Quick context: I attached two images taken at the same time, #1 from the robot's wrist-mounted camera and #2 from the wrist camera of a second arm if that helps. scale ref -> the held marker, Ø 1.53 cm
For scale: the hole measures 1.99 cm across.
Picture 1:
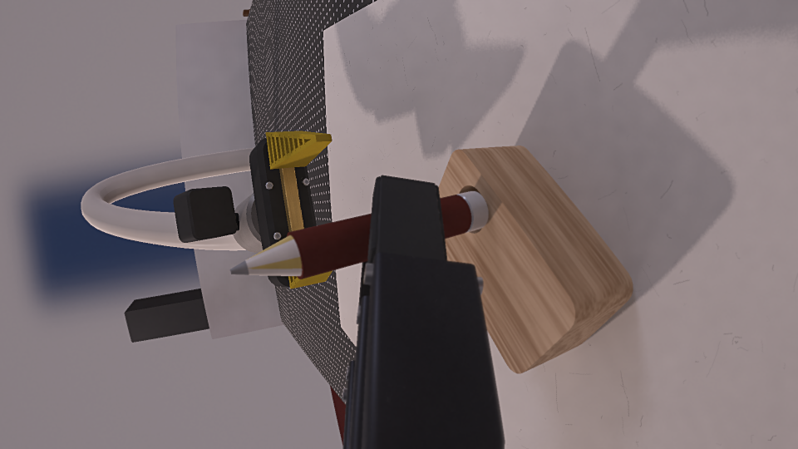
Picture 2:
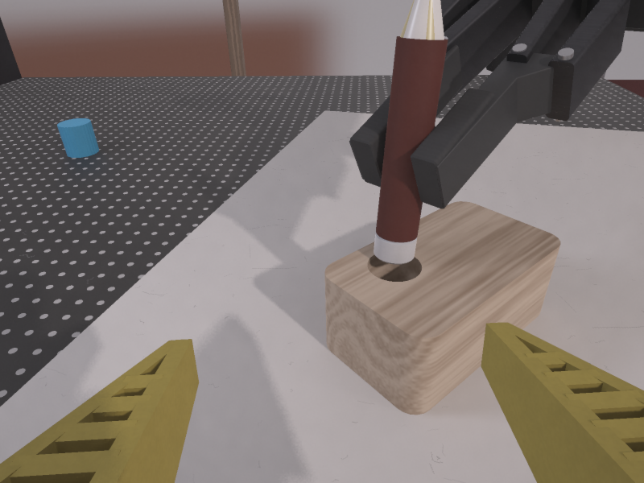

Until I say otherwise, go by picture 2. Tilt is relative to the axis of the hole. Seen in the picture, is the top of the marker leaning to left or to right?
right
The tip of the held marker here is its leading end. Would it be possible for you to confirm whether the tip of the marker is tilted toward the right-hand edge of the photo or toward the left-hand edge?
It is tilted toward the left-hand edge.
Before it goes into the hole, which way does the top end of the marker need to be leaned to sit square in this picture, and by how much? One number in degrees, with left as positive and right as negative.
2.9°
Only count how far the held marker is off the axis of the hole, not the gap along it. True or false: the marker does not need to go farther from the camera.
True
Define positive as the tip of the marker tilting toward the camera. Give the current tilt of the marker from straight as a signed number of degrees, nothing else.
4.5
